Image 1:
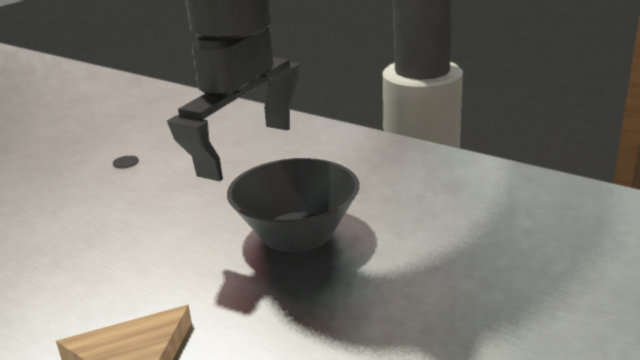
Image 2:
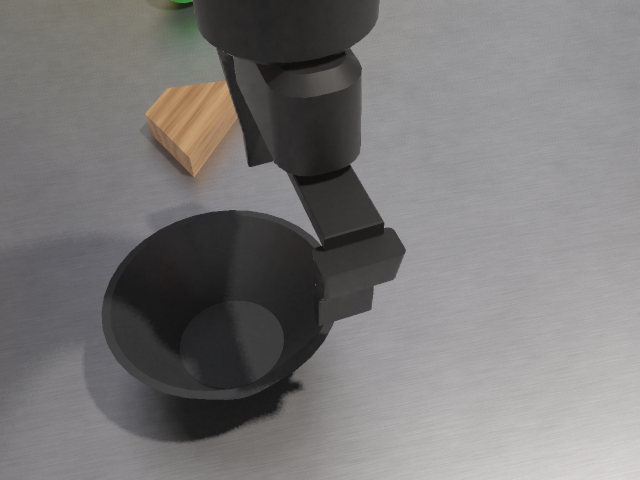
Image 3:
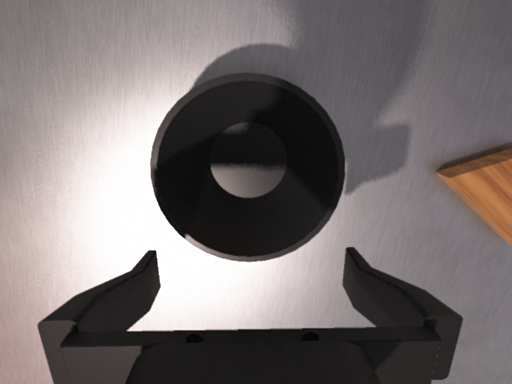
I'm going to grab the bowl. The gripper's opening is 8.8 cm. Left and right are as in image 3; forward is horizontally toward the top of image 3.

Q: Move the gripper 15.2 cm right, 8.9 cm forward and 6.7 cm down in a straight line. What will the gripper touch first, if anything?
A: The bowl
